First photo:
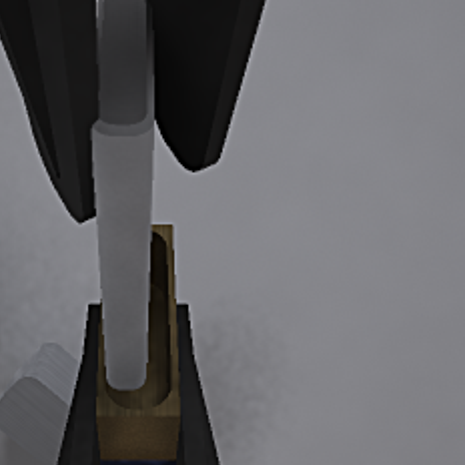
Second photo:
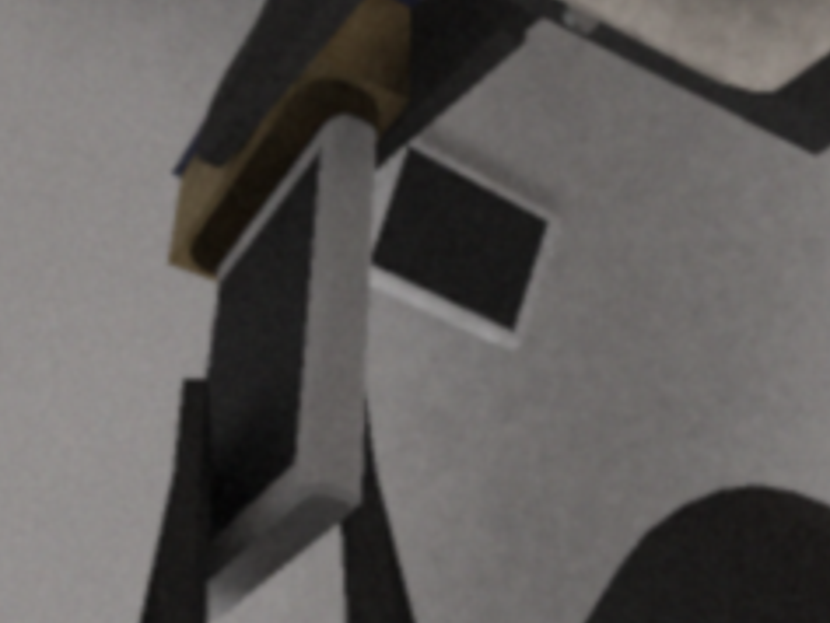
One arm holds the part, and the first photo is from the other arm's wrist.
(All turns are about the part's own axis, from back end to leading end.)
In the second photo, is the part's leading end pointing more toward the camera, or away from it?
away
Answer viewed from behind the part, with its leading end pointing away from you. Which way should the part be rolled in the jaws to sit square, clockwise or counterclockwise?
counterclockwise
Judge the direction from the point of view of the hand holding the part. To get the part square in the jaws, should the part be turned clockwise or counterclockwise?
counterclockwise
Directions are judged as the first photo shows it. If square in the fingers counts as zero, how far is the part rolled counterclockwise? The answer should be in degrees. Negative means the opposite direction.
-28
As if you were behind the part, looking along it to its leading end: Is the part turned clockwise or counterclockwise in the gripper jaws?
clockwise
